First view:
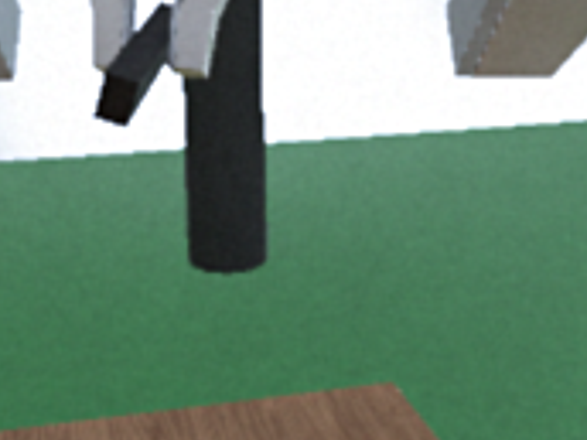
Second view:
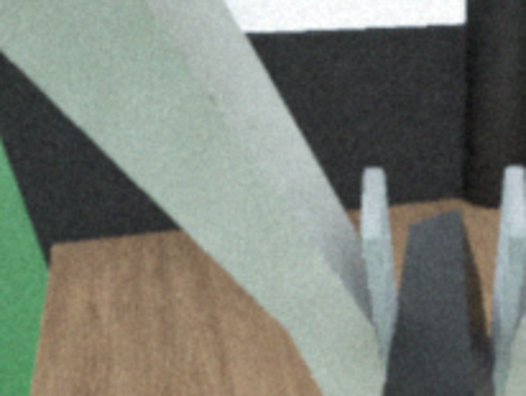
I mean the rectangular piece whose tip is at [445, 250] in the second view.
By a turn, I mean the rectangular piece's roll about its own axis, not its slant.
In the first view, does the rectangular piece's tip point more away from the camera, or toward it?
Toward
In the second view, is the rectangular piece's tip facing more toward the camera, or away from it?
Away
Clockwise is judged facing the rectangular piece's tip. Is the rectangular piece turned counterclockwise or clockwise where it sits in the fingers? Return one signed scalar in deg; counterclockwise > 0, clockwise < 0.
-17
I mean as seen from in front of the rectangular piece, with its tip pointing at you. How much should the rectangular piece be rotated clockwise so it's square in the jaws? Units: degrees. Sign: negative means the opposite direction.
-17
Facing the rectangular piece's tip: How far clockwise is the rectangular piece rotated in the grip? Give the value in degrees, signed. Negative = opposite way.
17
